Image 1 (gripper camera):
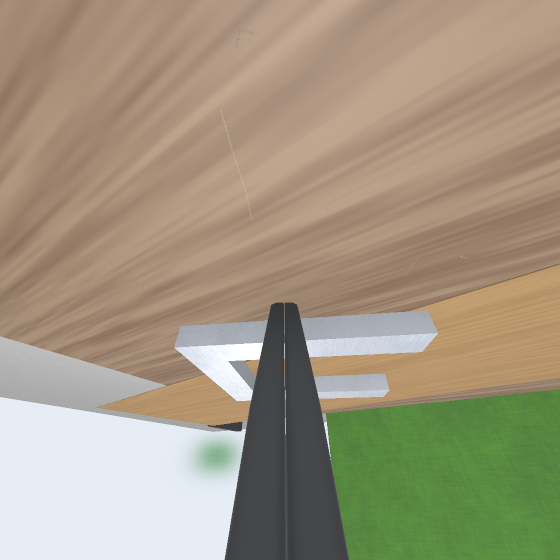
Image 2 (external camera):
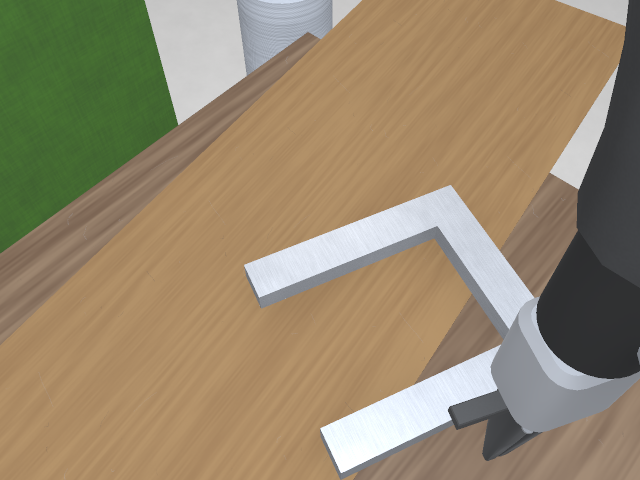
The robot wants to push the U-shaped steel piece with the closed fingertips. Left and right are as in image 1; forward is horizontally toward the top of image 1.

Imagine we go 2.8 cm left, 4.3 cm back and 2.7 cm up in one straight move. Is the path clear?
Yes.
